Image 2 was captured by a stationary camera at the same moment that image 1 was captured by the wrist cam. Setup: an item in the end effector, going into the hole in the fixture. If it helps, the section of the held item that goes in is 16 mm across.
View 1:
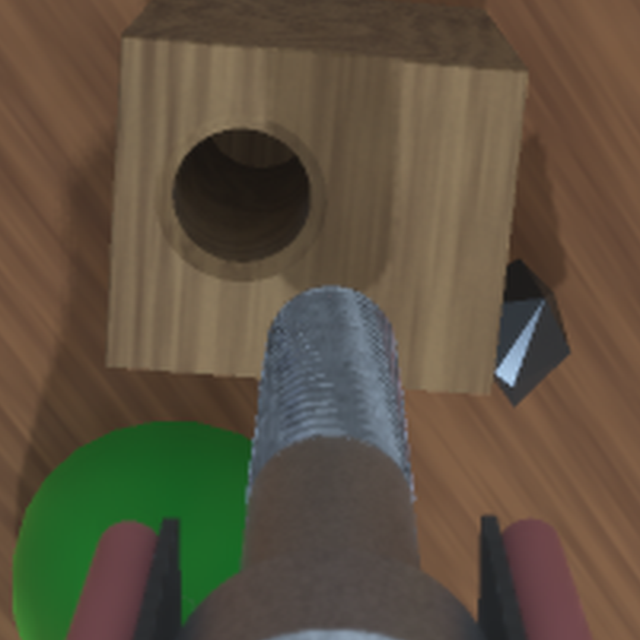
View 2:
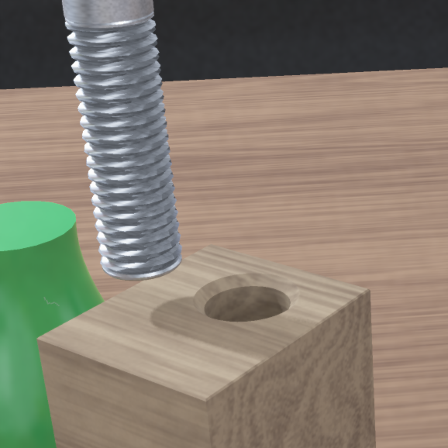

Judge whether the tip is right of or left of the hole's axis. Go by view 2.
Left
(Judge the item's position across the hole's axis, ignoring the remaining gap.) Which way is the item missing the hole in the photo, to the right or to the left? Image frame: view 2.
It's missing it to the left.
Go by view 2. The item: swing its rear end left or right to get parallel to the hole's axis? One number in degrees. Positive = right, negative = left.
0
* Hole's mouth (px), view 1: (241, 199)
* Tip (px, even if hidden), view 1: (330, 344)
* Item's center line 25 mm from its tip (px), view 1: (330, 419)
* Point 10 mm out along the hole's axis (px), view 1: (236, 219)
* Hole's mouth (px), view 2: (246, 296)
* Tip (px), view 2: (142, 264)
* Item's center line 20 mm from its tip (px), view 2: (129, 168)
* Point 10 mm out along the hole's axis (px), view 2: (242, 251)
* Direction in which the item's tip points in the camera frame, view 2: [0.02, 0.89, 0.46]
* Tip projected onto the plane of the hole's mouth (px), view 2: (147, 302)
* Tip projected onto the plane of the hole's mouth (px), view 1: (330, 323)
